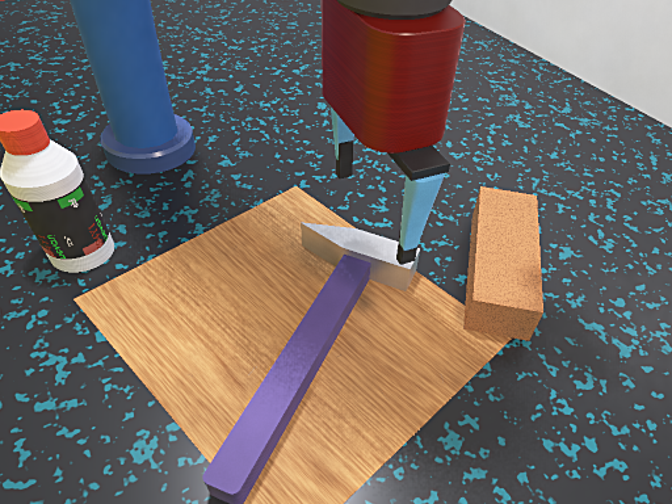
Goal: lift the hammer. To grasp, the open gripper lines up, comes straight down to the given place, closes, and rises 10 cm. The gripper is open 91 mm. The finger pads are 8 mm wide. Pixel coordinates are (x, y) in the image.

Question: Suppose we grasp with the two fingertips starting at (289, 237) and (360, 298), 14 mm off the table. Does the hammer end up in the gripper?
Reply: Yes.
